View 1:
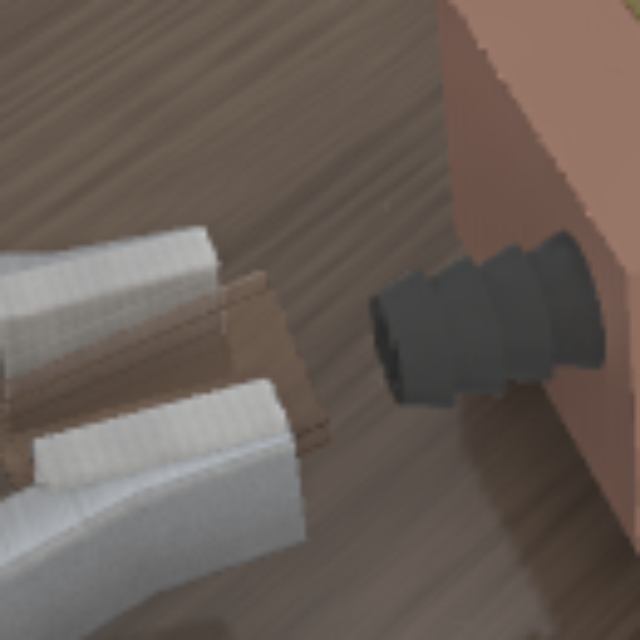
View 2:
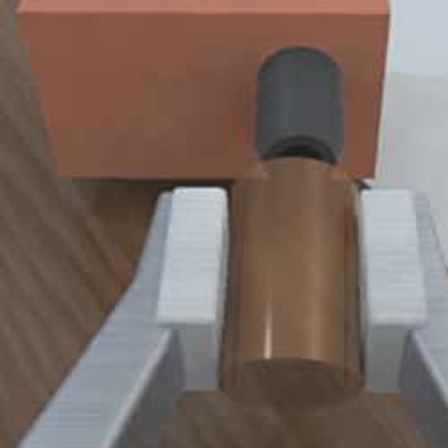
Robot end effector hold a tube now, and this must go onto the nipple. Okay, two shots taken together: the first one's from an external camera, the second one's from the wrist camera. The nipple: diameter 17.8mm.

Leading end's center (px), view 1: (299, 354)
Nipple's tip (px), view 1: (386, 350)
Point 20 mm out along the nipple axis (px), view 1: (229, 392)
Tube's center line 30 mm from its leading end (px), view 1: (69, 454)
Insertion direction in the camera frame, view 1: [0.94, -0.21, 0.25]
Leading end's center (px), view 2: (295, 193)
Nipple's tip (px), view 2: (299, 163)
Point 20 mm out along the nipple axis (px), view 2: (299, 240)
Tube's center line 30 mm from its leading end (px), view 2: (290, 348)
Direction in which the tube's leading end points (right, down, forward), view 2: [0.03, -0.85, 0.53]
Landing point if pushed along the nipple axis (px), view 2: (295, 154)
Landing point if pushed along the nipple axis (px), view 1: (383, 332)
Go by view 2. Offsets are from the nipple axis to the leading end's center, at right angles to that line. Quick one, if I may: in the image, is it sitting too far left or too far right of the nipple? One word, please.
left
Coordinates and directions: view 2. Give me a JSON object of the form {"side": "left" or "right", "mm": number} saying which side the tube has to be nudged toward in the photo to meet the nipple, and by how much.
{"side": "right", "mm": 0.8}
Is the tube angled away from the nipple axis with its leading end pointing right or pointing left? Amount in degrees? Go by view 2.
Right, 1°
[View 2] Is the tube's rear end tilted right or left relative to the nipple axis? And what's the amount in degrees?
Left, 1°
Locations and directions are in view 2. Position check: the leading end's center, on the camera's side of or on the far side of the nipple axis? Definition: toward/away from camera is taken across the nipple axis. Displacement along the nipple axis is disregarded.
Camera's side
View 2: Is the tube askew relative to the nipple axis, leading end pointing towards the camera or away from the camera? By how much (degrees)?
Towards, 12°
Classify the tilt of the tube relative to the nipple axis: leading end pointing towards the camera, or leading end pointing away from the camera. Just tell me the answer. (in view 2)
Towards
